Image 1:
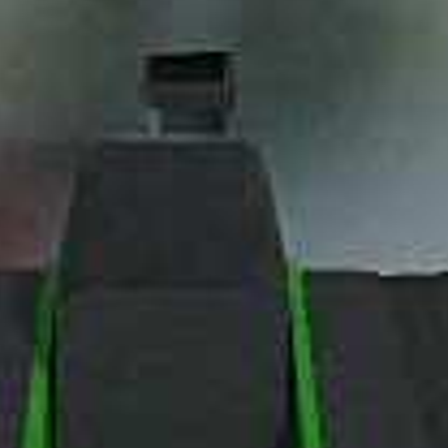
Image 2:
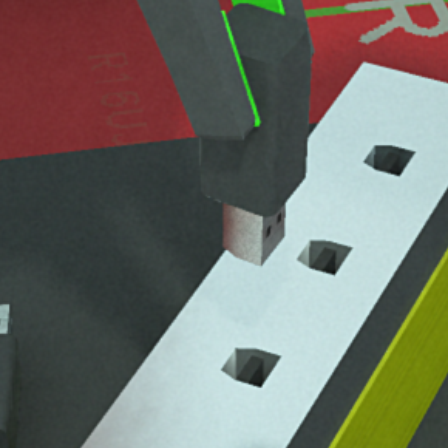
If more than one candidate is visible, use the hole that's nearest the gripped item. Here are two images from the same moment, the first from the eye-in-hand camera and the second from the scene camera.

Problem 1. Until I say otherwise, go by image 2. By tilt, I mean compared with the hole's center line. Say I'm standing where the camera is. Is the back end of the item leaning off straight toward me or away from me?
Toward
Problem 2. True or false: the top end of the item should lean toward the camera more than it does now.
False
